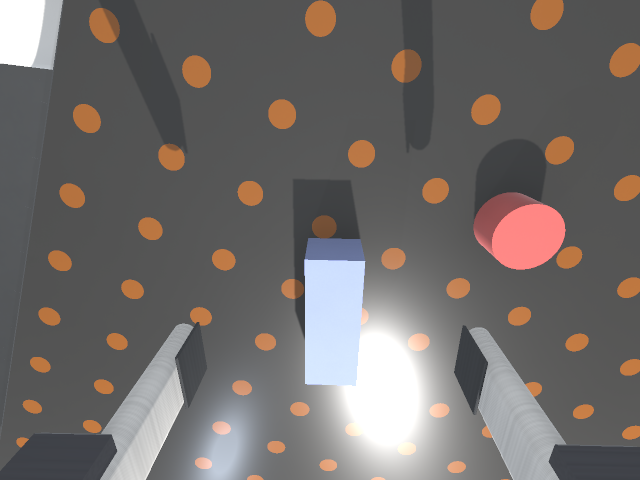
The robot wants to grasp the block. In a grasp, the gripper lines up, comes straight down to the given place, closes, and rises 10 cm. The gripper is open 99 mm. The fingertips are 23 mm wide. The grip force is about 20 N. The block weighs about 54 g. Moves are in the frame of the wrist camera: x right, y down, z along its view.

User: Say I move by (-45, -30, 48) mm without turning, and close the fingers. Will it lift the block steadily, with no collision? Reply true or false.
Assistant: false
